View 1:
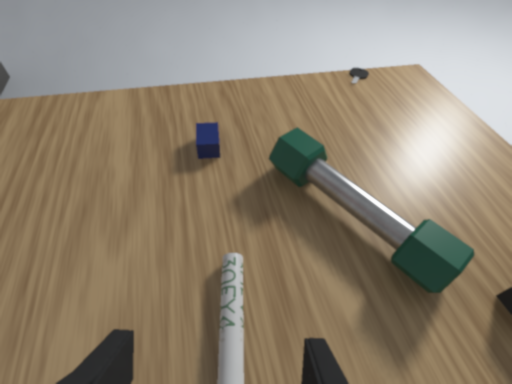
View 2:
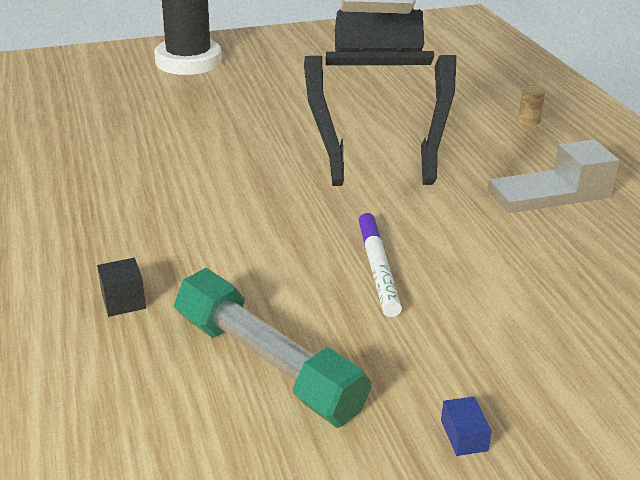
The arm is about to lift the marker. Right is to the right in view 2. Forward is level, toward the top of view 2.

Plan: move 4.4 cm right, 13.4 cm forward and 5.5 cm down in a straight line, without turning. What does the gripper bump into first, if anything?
Nothing
